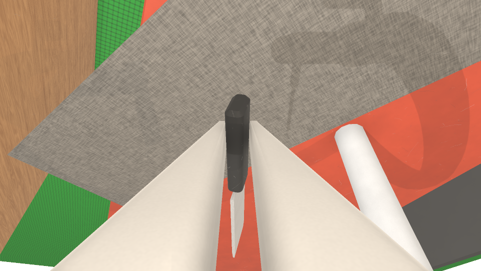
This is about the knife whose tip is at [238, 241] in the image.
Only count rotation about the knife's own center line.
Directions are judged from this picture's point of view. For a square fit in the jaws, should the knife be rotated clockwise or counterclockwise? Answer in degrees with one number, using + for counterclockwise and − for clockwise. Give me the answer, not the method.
15
